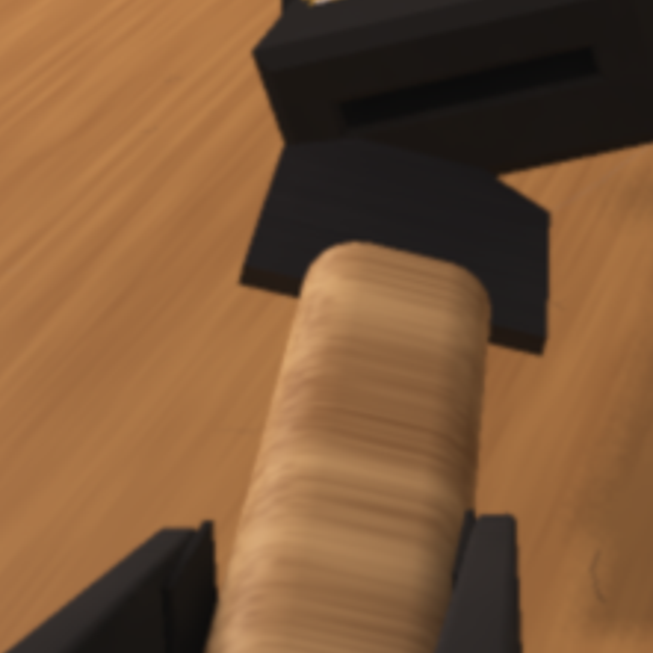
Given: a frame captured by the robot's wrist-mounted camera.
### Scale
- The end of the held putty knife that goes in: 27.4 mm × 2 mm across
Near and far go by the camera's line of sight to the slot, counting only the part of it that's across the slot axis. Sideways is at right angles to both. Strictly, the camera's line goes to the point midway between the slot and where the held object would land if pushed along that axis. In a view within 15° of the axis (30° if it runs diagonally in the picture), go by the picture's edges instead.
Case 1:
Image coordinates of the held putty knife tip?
(420, 157)
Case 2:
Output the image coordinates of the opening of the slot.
(465, 90)
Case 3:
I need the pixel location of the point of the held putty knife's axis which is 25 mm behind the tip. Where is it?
(403, 259)
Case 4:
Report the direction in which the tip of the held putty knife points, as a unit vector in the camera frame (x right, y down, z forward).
[-0.03, -0.38, 0.92]
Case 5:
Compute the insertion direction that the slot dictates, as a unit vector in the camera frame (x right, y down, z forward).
[0.11, -0.39, 0.91]
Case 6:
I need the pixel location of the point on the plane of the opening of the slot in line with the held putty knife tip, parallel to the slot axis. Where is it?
(437, 125)
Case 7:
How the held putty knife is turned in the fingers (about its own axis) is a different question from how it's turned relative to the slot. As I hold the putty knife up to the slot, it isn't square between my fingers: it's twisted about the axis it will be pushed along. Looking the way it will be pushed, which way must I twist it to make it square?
Counterclockwise
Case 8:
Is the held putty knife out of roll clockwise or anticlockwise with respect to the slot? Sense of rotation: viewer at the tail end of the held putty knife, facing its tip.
Clockwise
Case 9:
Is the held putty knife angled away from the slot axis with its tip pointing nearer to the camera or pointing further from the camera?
Further
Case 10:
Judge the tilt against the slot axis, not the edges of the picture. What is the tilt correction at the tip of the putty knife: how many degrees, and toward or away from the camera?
4° toward the camera
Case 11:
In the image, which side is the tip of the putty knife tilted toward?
Left
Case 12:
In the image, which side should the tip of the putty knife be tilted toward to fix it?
Right
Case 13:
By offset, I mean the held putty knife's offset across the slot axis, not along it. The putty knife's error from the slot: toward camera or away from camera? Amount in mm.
Away from camera, 5.2 mm.
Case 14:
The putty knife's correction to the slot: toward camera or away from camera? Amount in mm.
Toward camera, 5.2 mm.
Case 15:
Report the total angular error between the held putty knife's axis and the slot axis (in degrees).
8
